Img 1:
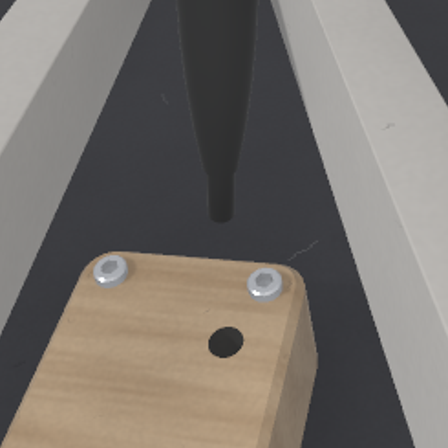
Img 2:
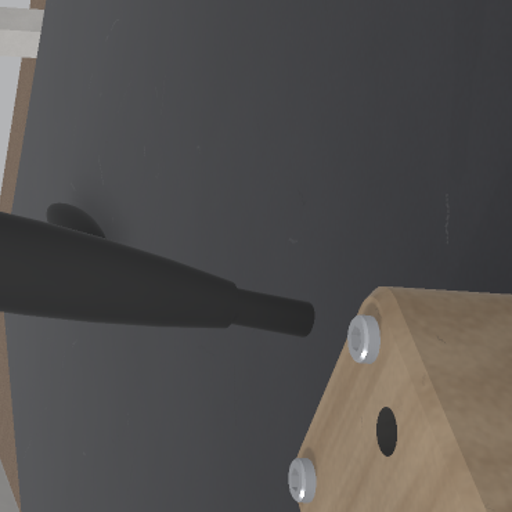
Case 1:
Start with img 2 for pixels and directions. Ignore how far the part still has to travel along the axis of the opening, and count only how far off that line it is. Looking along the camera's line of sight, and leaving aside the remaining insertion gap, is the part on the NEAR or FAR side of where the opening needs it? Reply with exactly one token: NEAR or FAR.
FAR
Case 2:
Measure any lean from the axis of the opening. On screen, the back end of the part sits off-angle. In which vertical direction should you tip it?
Down
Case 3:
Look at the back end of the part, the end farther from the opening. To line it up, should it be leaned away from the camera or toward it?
Away
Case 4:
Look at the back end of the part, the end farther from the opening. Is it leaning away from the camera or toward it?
Toward it
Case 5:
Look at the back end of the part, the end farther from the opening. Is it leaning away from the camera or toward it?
Toward it
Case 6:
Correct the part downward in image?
Yes
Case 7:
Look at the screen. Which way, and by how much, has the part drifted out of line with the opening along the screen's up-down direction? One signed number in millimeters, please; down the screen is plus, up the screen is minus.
-11.6 mm
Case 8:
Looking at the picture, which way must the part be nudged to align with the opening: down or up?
Down
